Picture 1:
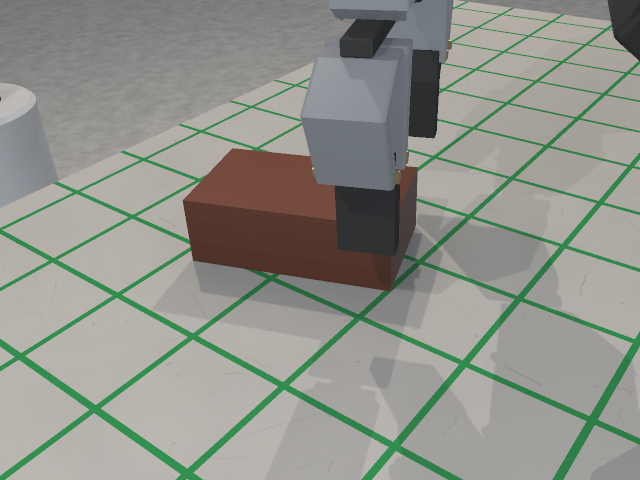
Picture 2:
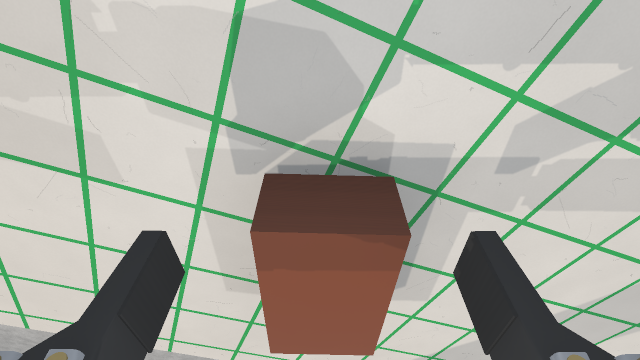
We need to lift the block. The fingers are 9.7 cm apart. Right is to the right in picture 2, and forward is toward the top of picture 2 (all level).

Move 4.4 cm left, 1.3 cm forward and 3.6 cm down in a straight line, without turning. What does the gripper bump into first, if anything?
The block
